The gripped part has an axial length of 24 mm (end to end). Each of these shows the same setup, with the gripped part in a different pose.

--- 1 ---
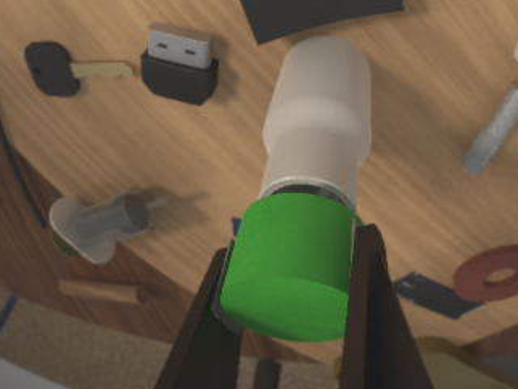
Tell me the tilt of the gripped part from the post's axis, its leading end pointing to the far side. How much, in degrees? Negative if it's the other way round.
0
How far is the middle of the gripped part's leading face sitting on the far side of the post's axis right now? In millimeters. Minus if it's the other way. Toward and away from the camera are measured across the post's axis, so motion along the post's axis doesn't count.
0.0
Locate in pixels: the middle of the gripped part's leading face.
(303, 233)
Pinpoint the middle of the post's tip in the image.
(306, 211)
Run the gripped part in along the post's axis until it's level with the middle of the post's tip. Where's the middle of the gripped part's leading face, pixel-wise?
(306, 211)

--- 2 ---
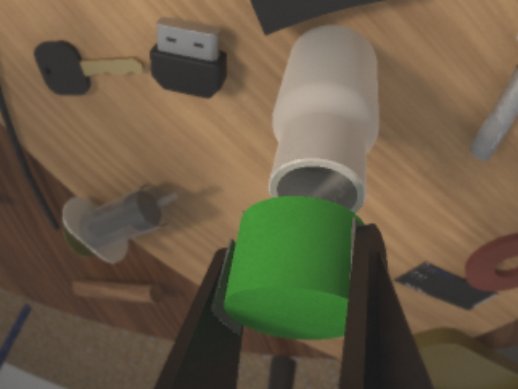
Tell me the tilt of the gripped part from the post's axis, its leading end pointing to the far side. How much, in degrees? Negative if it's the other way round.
-5
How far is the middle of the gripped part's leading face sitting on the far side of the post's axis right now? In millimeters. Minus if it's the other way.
2.2
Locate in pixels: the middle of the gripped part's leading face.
(303, 231)
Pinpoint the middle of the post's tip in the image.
(316, 194)
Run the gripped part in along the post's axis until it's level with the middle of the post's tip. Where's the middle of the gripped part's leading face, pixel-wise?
(307, 198)

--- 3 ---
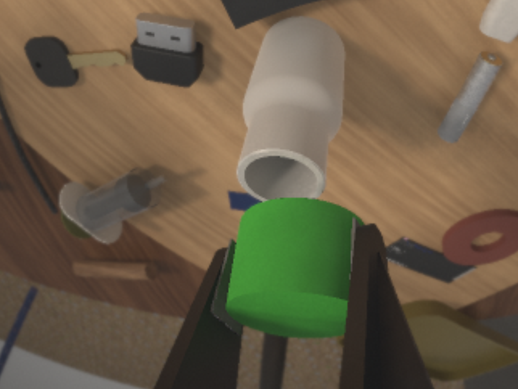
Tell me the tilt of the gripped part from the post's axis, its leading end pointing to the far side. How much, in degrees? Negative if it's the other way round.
-4
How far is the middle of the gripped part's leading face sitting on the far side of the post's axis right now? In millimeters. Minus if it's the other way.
-5.9
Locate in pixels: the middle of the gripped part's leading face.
(303, 231)
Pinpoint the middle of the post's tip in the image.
(280, 180)
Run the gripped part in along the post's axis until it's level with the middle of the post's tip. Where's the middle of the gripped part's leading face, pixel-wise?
(309, 171)

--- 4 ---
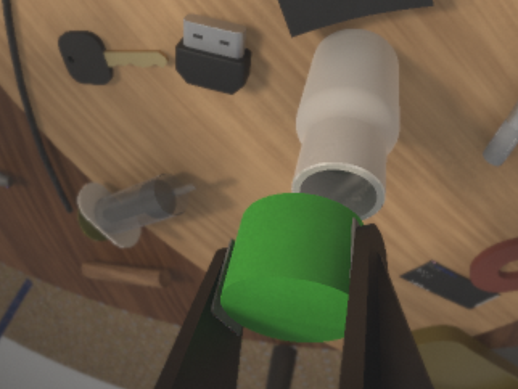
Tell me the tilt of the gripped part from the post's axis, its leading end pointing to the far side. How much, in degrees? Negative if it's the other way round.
1
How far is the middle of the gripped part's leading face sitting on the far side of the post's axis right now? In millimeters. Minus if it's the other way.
-1.1
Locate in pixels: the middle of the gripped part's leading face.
(303, 233)
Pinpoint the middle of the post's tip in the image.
(338, 196)
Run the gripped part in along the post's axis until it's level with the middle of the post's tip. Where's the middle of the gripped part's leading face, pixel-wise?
(312, 189)

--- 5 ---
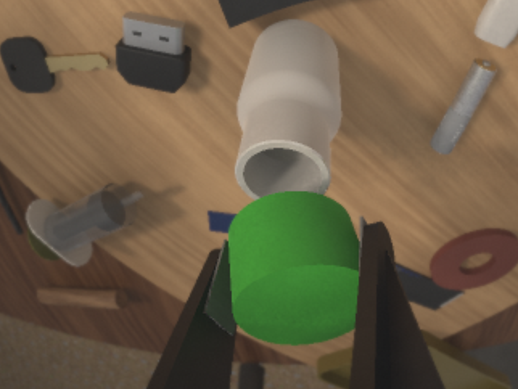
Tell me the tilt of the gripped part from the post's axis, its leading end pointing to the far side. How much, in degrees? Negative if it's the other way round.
5
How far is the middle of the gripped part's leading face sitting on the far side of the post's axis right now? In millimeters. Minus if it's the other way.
6.1
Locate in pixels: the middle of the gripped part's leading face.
(291, 235)
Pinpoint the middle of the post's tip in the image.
(282, 177)
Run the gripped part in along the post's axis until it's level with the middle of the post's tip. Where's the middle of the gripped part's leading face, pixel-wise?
(293, 194)

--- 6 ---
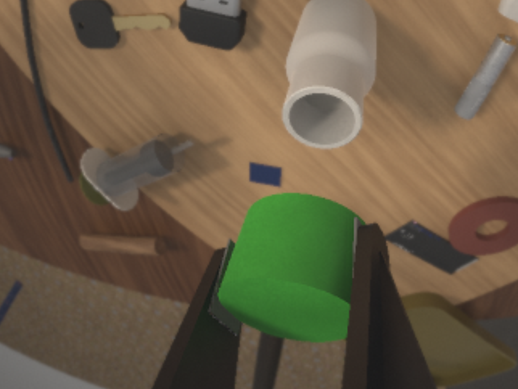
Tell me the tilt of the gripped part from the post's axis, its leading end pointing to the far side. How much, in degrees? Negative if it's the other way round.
-2
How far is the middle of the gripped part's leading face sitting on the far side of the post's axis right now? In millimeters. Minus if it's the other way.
1.9
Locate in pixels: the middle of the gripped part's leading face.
(307, 232)
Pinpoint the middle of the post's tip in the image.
(321, 119)
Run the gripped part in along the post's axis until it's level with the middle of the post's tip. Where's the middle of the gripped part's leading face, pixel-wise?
(324, 125)

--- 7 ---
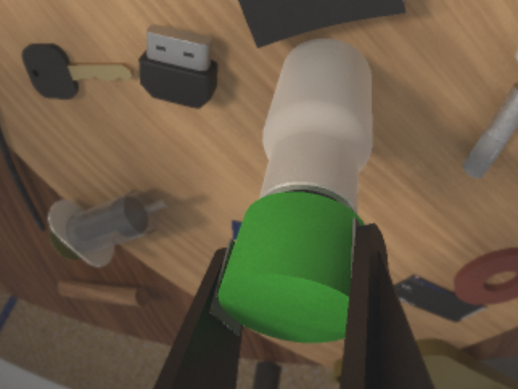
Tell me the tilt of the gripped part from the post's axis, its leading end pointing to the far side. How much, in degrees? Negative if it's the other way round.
1
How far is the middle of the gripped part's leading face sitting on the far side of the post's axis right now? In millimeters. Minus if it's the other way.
0.0
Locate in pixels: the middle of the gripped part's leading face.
(305, 233)
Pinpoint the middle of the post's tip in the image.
(306, 217)
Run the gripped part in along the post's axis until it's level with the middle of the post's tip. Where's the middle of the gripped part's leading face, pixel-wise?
(307, 217)

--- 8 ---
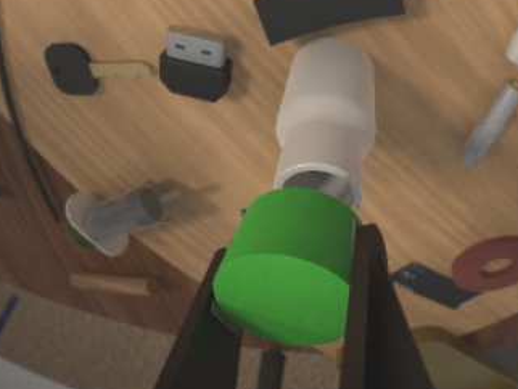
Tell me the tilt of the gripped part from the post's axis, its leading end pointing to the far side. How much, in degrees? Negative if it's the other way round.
11
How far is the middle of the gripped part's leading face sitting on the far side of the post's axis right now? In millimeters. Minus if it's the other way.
-5.7
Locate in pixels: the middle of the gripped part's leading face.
(304, 236)
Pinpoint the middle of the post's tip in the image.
(317, 196)
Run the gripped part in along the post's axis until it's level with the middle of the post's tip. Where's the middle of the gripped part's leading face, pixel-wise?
(311, 181)
